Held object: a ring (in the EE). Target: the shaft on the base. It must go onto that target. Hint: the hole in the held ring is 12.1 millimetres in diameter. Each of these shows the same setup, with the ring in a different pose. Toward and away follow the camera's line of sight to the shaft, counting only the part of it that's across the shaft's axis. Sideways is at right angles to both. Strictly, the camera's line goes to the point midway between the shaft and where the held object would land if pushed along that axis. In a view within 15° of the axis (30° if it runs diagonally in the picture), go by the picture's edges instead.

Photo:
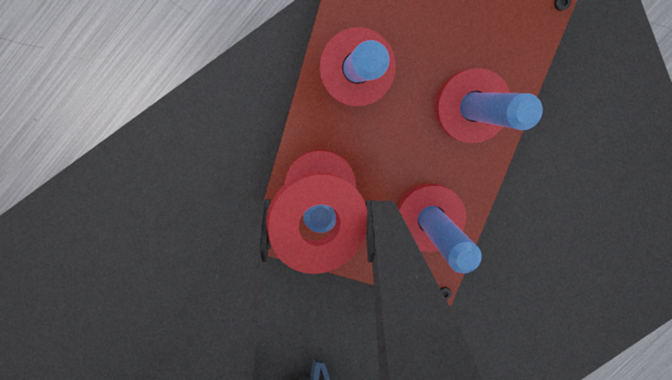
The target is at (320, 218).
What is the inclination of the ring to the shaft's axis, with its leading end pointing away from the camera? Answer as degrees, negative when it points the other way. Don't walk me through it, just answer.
1

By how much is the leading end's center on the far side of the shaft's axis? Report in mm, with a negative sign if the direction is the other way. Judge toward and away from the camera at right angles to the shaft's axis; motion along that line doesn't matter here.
-1.2
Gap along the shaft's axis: 6.5 mm

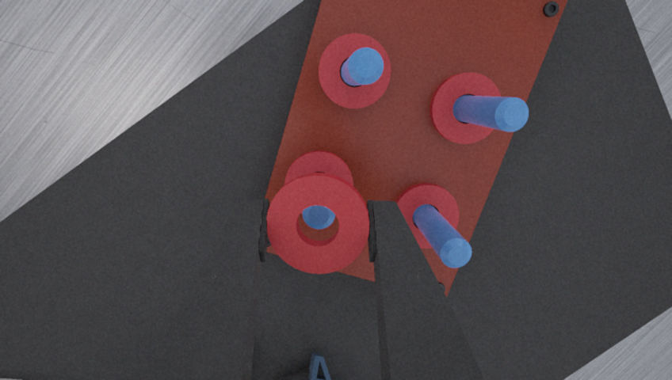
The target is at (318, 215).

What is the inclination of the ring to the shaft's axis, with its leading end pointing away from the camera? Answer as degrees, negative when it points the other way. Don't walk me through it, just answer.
0

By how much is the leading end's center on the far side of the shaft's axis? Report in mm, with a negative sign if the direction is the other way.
-2.4
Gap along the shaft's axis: 13.6 mm

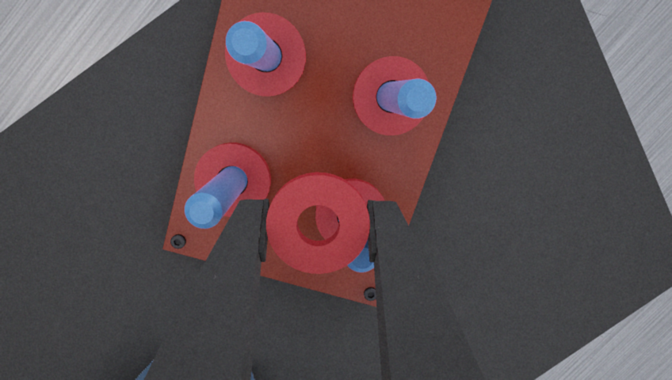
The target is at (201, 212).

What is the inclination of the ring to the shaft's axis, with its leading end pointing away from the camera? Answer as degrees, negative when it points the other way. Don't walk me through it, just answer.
0
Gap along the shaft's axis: 0.2 mm

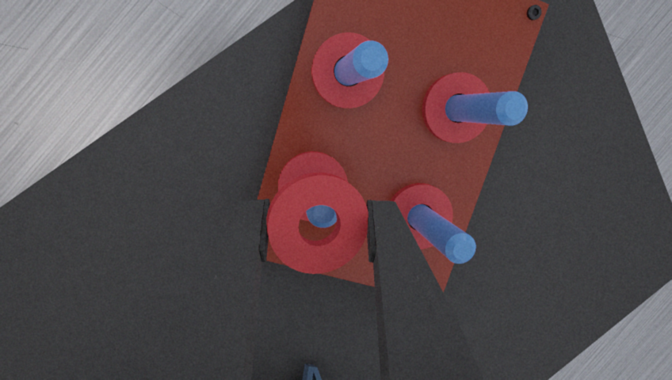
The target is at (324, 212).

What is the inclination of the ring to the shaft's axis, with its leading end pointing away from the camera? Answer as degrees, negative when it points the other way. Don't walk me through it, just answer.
-5

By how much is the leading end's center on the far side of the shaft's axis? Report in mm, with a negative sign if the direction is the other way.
-1.1
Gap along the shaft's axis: 9.2 mm

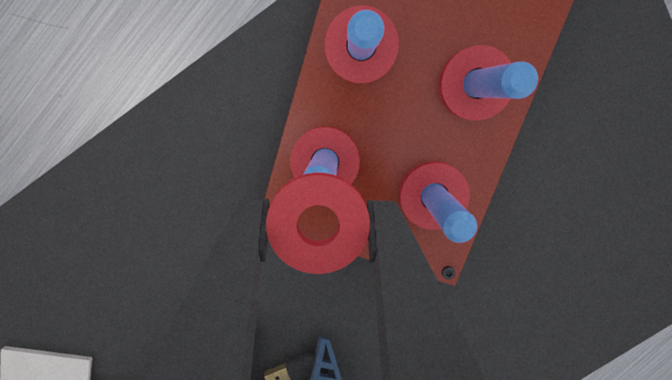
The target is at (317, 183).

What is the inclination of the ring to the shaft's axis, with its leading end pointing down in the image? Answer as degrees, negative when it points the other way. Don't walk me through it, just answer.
-1

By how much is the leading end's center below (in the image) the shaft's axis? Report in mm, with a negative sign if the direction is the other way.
8.1

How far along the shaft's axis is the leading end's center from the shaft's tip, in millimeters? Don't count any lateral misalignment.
Hard to tell when looking along the axis: probably 4 to 18 mm. A look from the side would settle it.

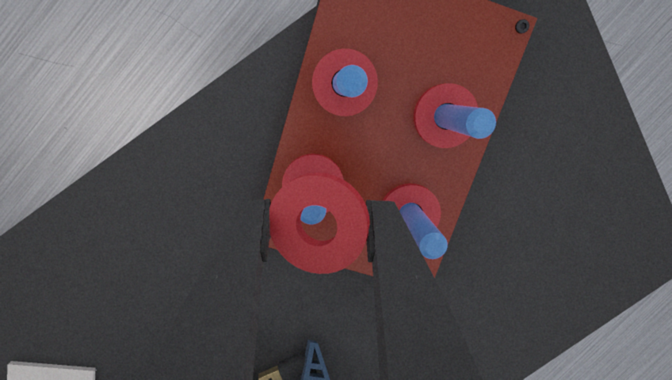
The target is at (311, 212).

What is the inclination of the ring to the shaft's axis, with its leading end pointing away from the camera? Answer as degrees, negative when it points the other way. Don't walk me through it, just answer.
-1

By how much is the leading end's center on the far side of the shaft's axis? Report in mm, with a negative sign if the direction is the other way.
-6.6
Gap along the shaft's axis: 31.0 mm

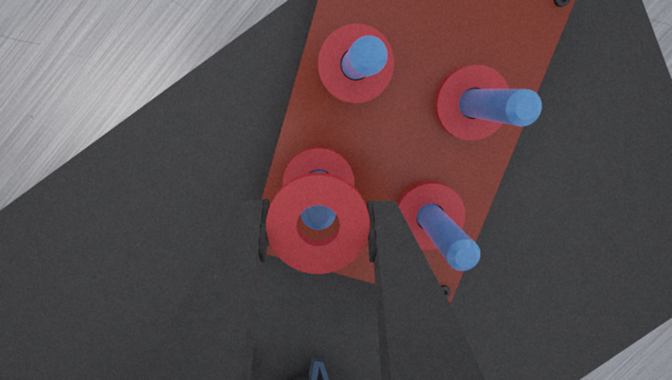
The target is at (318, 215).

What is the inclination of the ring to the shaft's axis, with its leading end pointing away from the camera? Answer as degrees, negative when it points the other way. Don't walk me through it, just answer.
0

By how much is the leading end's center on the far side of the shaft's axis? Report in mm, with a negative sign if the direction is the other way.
0.0
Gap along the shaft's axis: 6.0 mm

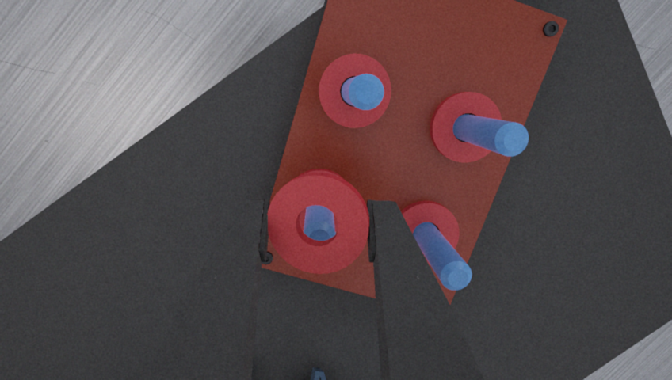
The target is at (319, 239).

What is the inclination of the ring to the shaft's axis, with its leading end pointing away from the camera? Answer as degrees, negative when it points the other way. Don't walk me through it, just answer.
0

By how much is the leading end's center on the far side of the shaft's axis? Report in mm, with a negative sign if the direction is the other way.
-10.0
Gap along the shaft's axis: 12.2 mm
